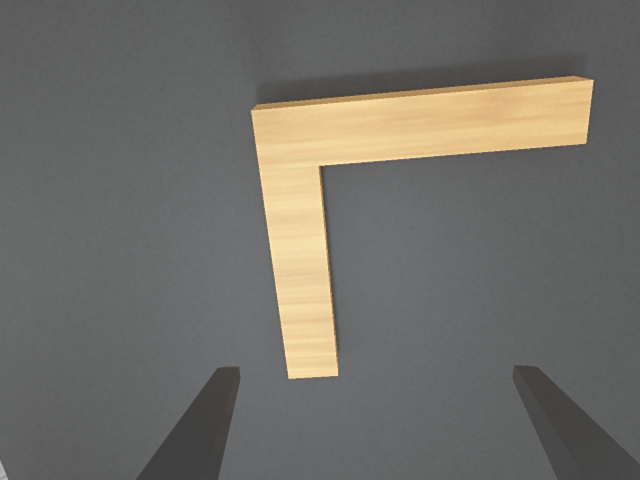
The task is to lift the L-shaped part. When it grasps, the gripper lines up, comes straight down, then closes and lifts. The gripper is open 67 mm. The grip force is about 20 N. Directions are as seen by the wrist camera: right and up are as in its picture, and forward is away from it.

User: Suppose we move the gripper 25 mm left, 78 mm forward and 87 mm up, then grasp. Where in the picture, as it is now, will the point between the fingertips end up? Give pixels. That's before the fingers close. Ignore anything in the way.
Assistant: (290, 103)

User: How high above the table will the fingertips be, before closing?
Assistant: 5 mm

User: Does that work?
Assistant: No.
